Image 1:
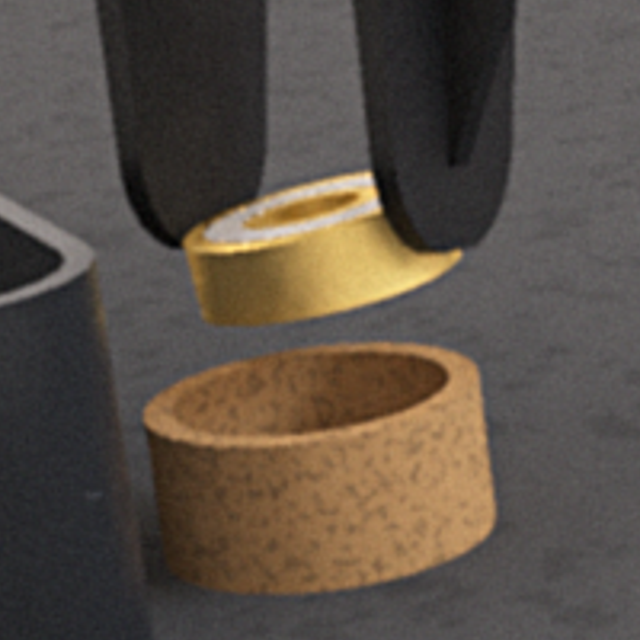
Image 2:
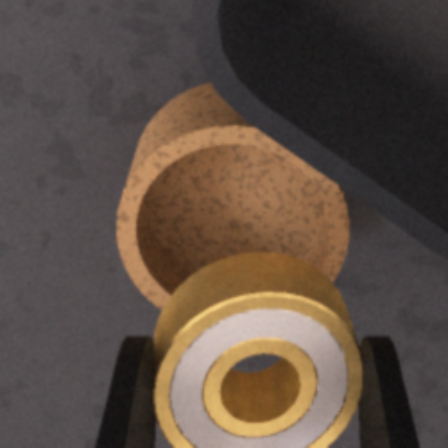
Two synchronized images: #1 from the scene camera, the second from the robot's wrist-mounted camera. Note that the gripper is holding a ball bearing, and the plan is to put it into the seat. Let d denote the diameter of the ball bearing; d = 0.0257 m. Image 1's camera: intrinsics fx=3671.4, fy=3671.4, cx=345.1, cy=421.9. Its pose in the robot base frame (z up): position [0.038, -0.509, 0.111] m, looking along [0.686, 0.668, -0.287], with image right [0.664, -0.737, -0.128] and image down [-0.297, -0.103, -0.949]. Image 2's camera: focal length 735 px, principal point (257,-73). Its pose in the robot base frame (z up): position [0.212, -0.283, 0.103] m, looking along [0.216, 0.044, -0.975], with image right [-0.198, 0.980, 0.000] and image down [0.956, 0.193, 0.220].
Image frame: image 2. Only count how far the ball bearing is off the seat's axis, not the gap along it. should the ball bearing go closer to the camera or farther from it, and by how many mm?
closer to the camera, 10.4 mm

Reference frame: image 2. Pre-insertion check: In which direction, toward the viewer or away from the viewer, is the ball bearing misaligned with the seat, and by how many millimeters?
Away from the viewer, 10.4 mm

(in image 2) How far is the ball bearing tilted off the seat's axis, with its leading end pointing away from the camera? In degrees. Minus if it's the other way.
+1

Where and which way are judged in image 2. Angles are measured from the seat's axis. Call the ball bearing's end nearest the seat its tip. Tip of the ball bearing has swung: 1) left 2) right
1
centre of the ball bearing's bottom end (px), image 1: (331,284)
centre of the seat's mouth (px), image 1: (310,392)
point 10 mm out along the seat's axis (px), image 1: (296,291)
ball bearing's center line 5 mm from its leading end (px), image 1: (319,235)
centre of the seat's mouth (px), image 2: (232,232)
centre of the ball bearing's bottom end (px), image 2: (252,340)
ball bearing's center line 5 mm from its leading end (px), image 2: (257,370)
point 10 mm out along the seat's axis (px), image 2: (230,283)
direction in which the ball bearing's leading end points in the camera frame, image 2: [-0.12, -0.20, 0.97]
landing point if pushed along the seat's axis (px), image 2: (253,298)
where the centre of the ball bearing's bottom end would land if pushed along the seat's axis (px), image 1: (341,358)
